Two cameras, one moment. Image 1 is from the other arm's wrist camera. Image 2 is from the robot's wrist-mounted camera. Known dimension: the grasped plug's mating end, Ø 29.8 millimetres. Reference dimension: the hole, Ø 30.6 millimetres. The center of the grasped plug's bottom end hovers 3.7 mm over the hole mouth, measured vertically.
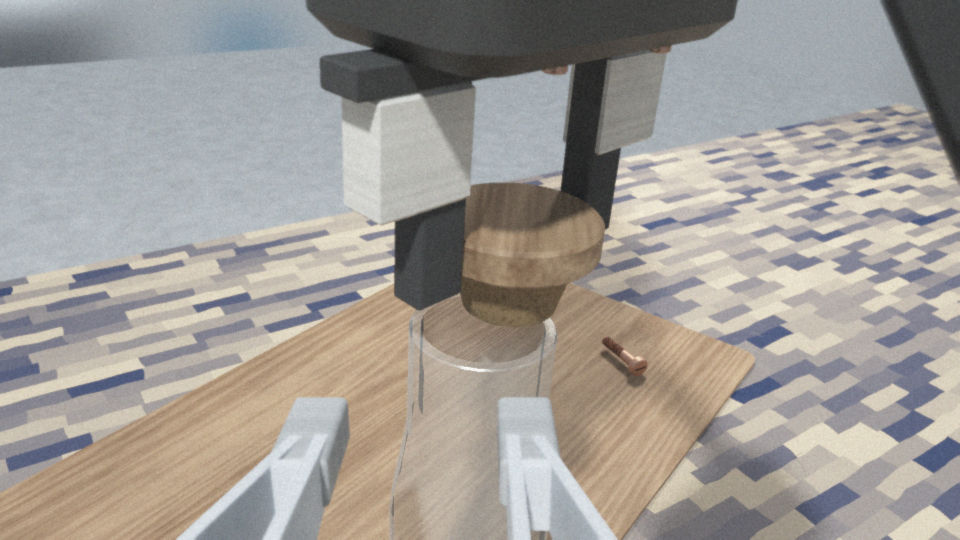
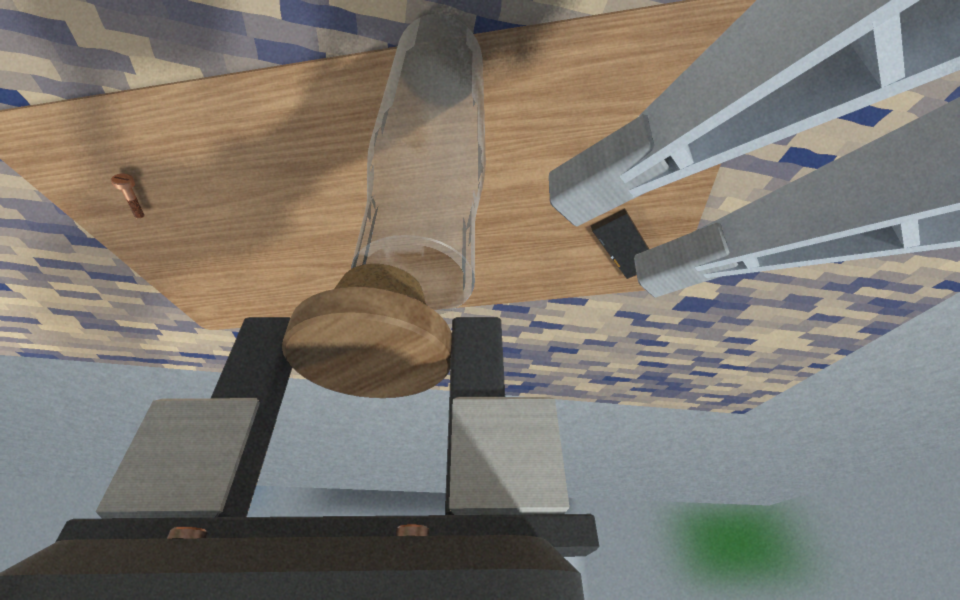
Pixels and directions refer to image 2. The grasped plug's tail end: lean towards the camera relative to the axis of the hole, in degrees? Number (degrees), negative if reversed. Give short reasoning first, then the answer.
If it were straight, the grasped plug would be seen about 52° from end-on
It's seen about 52° from end-on
Its tail end leans 52 - 52 = 0°
So: 0
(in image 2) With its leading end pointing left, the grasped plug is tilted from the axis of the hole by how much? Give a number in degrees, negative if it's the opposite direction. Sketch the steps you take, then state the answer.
Leading end at (382, 291)
20 mm back along its center line: (371, 350)
If it were straight, that would be at (371, 350)
The difference has a component of 0.0 px right
At about 3.97 px/mm, that's 0.0 / 3.97 = 0.0 mm
Its tail end leans asin(0.0 / 20) = 0° that way
So: 0
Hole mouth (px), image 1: (483, 326)
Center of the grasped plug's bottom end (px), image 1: (508, 302)
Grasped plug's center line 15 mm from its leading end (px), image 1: (513, 248)
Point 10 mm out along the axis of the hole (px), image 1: (486, 291)
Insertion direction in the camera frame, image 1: [-0.06, 0.88, 0.47]
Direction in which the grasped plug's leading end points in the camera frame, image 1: [-0.06, 0.88, 0.47]
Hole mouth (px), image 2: (413, 281)
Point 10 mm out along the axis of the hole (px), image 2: (410, 308)
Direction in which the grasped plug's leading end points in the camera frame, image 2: [-0.01, -0.78, 0.62]
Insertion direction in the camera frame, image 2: [-0.01, -0.78, 0.62]
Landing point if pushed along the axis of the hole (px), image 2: (384, 281)
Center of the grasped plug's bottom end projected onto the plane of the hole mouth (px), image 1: (507, 314)
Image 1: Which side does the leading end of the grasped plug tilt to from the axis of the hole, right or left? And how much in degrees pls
0°
